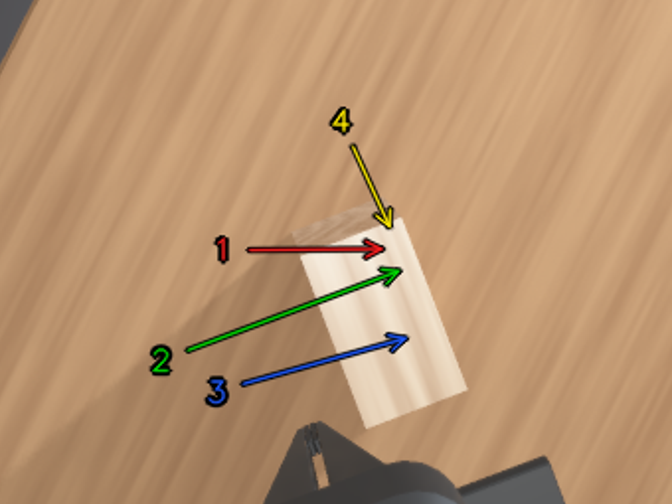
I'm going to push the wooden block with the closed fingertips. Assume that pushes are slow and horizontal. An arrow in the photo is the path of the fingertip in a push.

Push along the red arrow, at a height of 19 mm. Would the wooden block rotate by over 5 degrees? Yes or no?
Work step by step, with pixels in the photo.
The push goes from (249, 250) to (381, 249).
In the photo, it goes mostly right.
The center of mass is at (374, 306). Projected to the push's height, it's at (372, 301).
The push's line passes above the center of mass.
Pushing right, above the center of mass, turns it clockwise.
Answer: Yes
